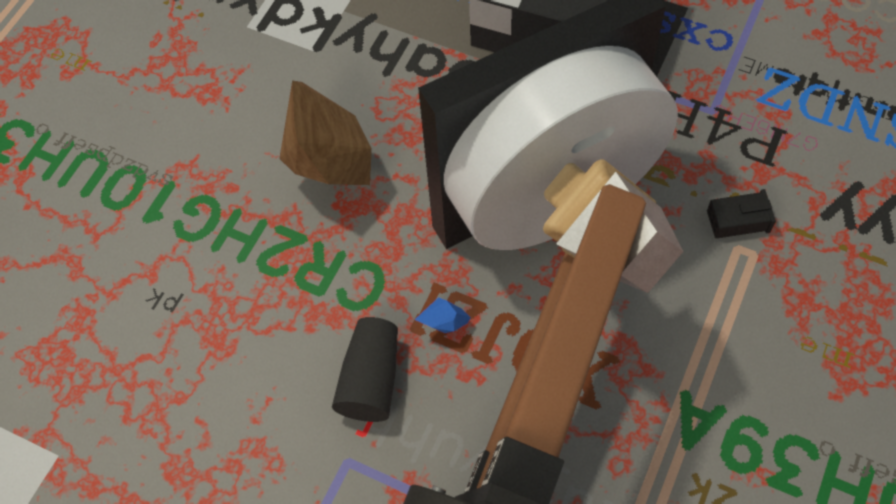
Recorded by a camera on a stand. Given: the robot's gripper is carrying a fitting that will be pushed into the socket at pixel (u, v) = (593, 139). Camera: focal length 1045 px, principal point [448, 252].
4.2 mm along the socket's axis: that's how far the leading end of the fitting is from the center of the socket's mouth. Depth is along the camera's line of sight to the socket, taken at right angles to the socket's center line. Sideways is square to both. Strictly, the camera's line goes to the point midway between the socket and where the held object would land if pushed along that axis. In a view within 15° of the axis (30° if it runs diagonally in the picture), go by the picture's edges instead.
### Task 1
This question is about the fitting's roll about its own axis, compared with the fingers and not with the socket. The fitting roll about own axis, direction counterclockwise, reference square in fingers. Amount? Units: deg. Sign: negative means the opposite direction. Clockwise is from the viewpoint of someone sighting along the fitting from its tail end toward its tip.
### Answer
30
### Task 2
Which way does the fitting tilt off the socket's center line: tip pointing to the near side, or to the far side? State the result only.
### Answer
far side
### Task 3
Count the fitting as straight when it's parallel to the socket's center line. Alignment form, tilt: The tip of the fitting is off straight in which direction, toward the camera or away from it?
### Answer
The tip is off straight by 19° away from the camera.
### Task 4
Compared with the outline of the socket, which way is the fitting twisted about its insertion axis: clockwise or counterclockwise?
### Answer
It's twisted counterclockwise.
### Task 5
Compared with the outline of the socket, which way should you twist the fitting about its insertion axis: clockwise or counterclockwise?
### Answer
Twist it clockwise.
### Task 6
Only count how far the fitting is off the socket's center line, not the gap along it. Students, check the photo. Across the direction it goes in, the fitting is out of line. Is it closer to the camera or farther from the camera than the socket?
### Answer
Farther
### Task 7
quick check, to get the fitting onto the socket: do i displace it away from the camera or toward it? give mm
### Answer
toward the camera, 3.3 mm
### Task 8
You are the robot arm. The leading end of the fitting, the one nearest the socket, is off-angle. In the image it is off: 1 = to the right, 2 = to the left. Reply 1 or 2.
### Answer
2
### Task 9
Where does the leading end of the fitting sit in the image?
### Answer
[559, 180]
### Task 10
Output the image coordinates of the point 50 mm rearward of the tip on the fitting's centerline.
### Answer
[634, 246]
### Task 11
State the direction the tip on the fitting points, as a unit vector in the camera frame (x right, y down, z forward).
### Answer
[-0.47, -0.53, 0.70]
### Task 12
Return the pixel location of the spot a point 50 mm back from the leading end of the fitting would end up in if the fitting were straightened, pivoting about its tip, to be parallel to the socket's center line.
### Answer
[627, 279]
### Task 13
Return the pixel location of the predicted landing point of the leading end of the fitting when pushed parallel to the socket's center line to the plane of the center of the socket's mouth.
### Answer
[553, 172]
